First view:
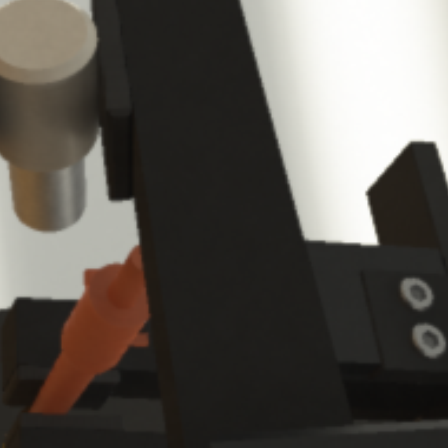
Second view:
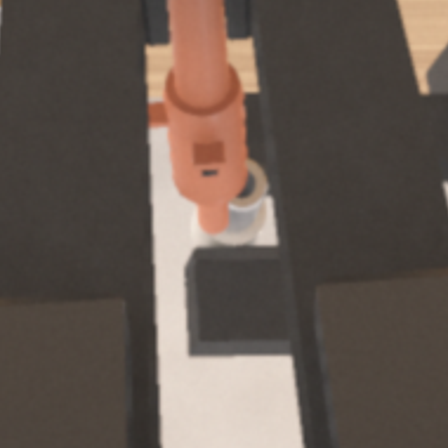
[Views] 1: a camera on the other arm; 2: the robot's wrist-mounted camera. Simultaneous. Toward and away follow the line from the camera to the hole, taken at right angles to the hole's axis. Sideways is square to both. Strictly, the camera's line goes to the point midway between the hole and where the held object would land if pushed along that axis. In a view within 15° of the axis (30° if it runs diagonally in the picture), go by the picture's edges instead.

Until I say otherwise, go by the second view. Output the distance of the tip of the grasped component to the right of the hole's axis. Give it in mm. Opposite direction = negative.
-1.8
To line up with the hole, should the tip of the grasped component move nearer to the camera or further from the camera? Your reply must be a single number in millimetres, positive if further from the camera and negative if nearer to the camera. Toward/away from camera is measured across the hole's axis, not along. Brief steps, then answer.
The second view: tip at (213, 220), hole at (241, 183)
The first view: tip at (145, 257), hole at (49, 203)
Let g be the gap along the axis, d the offset away from the second view's camera, and s the offset to the right in the second view
s ≈ -1.8 mm
In the second view it looks -5.3 mm out along the axis: 0.31 g + 0.95 d + 0.02 s = -5.3
In the first view it looks 7.3 mm out along the axis: 0.57 g + 0.33 d + 0.75 s = 7.3
Solving: g = 22.7 mm, d = -12.9 mm
=> 12.9
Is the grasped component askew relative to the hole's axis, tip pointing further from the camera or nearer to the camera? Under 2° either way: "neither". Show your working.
Tip at (213, 220)
30 mm back along its center line: (201, 72)
If it were straight, that would be at (240, 138)
The difference has a component of 51.3 px further from the camera
At about 9.19 px/mm, that's 51.3 / 9.19 = 5.6 mm
Its rear end leans asin(5.6 / 30) = 11° that way, so its tip points nearer to the camera
=> nearer
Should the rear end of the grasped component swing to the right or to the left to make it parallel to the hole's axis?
right
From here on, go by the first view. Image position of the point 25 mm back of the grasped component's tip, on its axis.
(94, 337)
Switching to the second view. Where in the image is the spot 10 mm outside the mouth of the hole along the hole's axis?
(249, 161)
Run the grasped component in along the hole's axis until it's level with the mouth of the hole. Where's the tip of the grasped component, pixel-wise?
(198, 265)
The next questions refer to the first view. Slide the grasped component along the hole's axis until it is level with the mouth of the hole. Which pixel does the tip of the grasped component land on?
(148, 143)
